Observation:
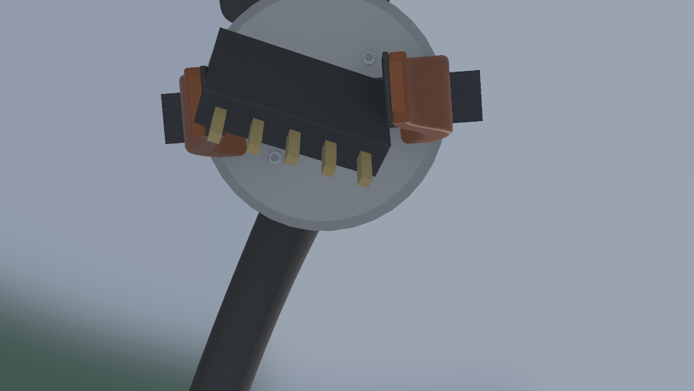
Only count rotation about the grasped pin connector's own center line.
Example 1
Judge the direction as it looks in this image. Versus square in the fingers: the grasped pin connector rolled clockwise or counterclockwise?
clockwise
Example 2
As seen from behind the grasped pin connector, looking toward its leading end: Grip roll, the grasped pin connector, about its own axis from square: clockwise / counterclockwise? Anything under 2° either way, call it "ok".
counterclockwise
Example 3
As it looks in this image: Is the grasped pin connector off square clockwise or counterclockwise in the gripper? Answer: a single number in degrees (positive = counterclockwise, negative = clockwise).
-25
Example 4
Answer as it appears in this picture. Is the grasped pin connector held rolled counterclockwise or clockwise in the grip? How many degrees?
clockwise, 25°
